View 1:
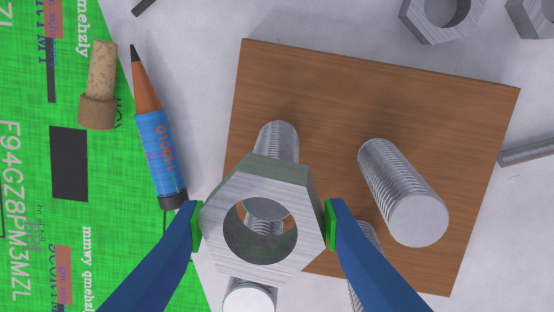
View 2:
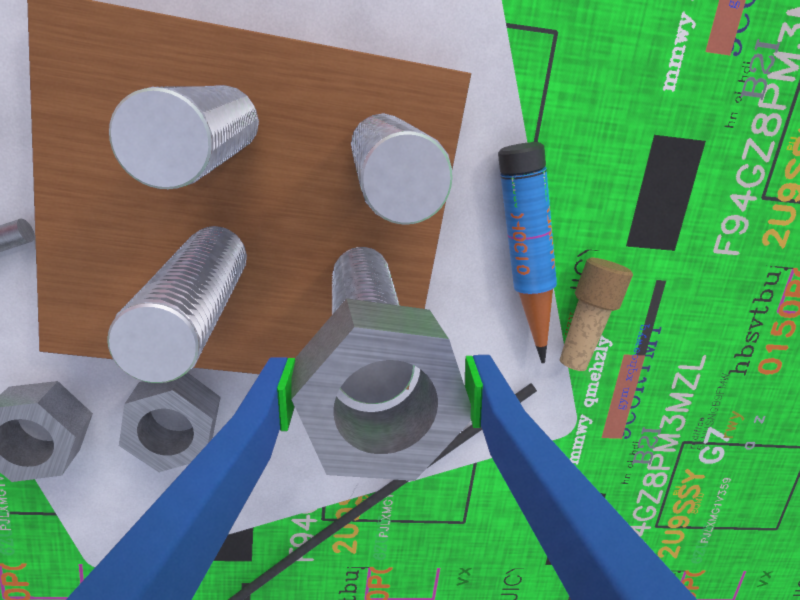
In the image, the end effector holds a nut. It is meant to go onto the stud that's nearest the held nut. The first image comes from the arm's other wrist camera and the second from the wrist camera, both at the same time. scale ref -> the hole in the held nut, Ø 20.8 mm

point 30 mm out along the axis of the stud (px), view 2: [384, 444]
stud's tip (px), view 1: [269, 195]
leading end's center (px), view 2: [374, 370]
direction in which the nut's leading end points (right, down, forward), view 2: [-0.17, -0.32, 0.93]
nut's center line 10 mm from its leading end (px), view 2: [381, 391]
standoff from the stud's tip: 4 mm
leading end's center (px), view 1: [268, 205]
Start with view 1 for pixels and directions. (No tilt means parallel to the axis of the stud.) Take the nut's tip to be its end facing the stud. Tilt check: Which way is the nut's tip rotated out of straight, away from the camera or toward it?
The tip is rotated 2° toward the camera.
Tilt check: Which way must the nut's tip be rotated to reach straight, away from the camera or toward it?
The tip must be rotated 2° away from the camera.
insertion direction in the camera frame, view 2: [-0.10, -0.34, 0.93]
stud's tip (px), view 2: [374, 369]
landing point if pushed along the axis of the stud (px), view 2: [373, 361]
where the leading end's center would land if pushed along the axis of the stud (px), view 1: [269, 200]
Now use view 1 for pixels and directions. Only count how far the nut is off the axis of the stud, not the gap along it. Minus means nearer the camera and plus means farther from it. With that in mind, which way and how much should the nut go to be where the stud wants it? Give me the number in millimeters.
-2 mm
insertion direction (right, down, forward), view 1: [0.05, -0.28, 0.96]
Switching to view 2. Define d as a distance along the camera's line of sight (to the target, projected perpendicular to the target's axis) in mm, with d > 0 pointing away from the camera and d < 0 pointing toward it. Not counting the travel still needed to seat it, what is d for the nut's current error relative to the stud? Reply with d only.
-2
